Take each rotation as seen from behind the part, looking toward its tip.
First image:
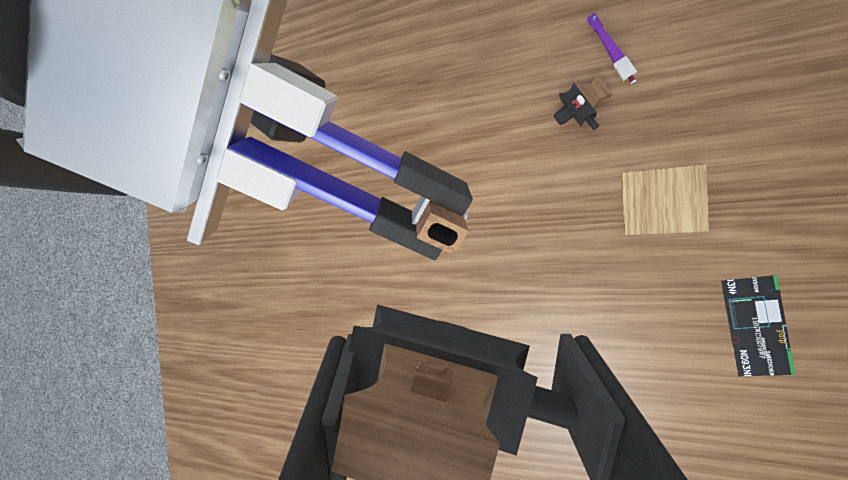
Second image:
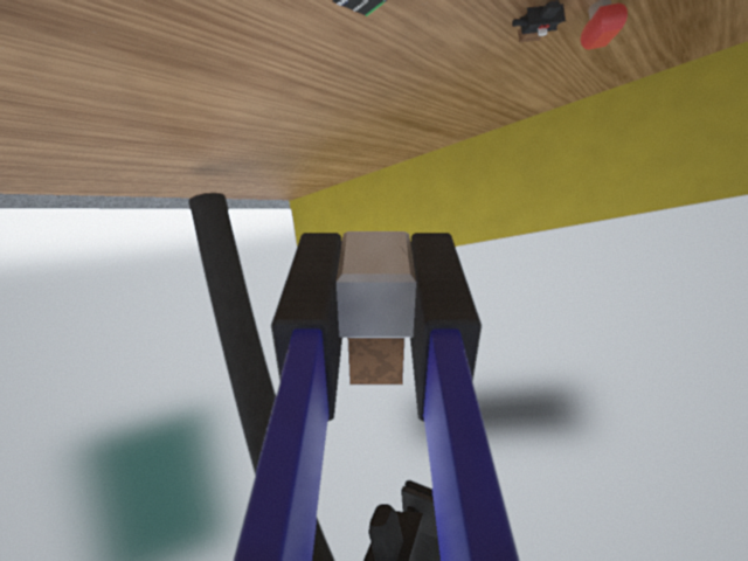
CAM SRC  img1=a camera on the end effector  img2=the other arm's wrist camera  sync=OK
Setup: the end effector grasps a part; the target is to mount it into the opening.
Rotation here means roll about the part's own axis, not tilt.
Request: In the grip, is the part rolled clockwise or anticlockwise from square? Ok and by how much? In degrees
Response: 12° clockwise
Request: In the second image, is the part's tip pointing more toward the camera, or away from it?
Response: toward
